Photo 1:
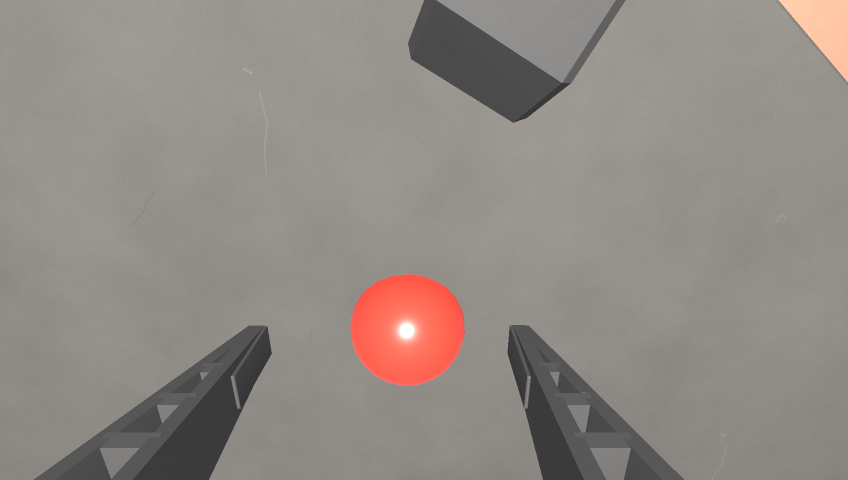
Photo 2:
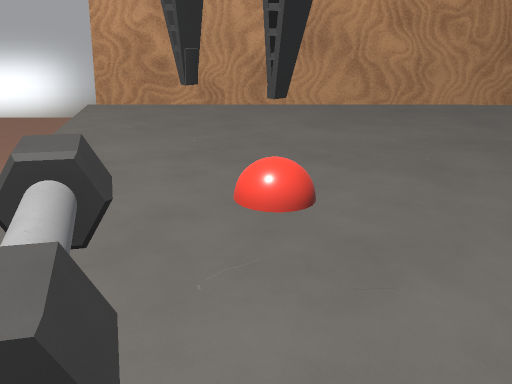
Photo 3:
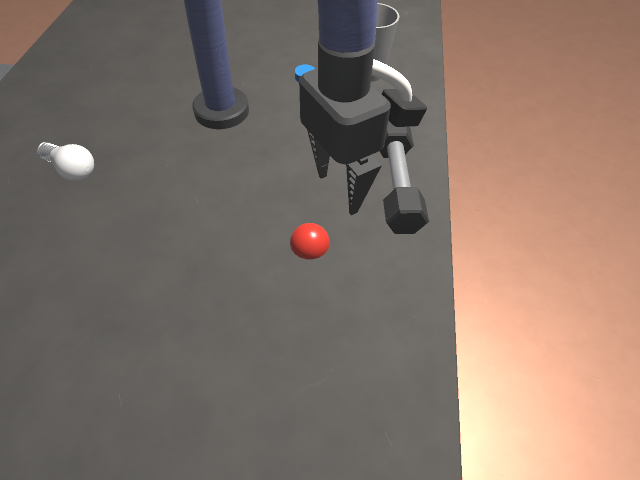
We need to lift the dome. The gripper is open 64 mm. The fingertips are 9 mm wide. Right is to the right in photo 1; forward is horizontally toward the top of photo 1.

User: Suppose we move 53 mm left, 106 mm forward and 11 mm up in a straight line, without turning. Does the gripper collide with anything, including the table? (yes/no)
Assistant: no
